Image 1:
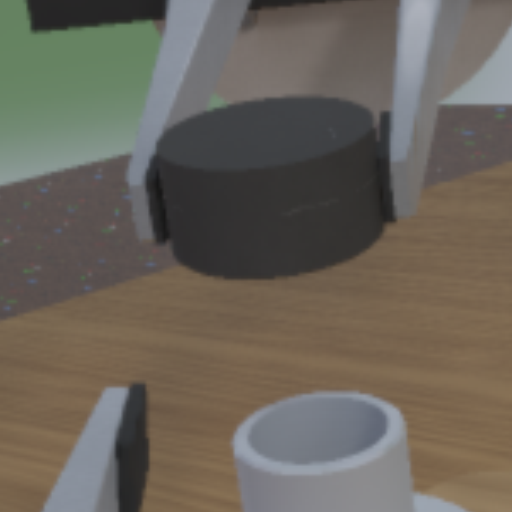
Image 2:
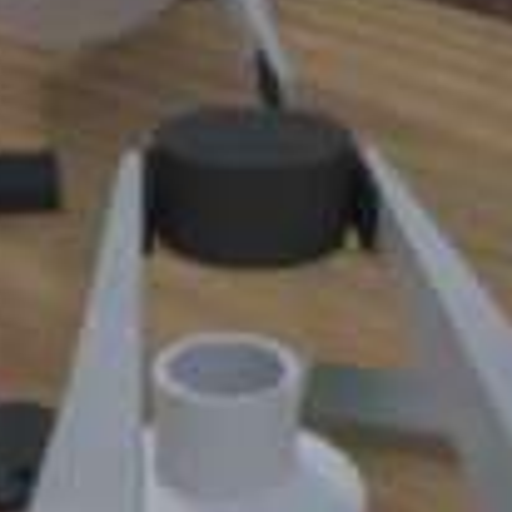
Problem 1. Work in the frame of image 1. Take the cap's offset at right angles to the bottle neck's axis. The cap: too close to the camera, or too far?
Too far
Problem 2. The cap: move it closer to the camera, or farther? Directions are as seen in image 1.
Closer
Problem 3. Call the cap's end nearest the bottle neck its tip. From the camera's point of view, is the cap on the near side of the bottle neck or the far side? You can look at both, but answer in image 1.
The far side.
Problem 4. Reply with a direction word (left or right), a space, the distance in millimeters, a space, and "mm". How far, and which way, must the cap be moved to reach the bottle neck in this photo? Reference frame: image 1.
right 1.5 mm
